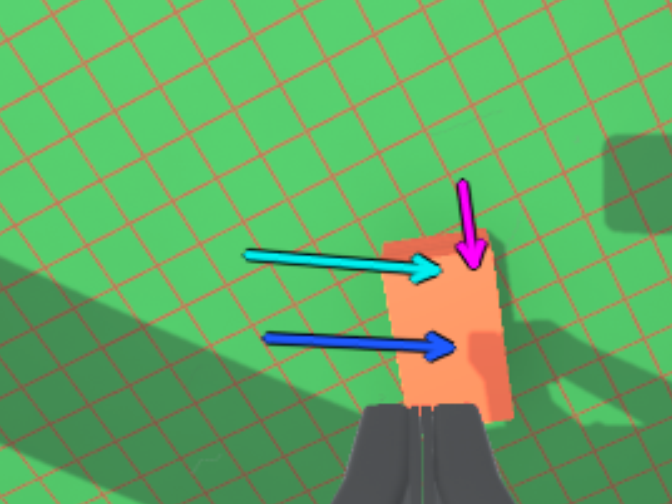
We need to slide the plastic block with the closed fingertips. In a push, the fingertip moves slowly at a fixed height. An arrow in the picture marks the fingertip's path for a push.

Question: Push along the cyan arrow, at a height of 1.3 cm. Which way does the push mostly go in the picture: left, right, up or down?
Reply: right

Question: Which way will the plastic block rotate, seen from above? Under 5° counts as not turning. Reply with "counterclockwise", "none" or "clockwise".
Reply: clockwise
